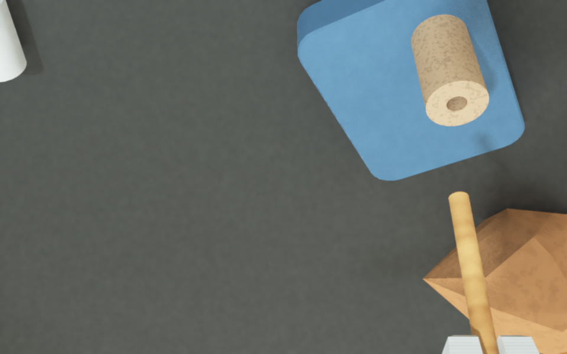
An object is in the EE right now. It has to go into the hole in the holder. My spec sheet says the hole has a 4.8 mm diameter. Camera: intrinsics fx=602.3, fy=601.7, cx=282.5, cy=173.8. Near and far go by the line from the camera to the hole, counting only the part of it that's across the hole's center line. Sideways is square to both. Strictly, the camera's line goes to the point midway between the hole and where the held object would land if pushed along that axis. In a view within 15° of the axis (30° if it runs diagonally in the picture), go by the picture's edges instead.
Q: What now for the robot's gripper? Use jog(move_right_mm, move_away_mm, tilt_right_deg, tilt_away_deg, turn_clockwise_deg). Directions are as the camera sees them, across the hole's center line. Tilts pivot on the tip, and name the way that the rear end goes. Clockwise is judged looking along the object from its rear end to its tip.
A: jog(4.6, 2.2, 3, -5, 0)
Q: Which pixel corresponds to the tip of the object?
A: (458, 195)
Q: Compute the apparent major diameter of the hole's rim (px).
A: 21
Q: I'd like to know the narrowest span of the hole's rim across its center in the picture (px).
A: 14
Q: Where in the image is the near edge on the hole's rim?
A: (455, 97)
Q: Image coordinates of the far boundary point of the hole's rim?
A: (458, 111)
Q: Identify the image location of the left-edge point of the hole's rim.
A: (446, 106)
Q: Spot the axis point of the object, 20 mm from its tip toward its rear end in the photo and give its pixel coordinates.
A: (474, 283)
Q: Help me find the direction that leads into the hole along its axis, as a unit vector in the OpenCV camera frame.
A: [0.00, -0.76, 0.65]
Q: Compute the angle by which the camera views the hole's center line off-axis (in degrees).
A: 45
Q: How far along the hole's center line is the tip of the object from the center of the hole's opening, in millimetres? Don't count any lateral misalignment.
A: 28.2 mm
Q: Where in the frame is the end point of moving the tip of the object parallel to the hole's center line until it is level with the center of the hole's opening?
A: (436, 103)
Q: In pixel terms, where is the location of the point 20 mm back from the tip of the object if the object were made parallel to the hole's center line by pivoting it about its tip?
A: (478, 278)
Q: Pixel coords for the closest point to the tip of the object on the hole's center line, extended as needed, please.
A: (482, 196)
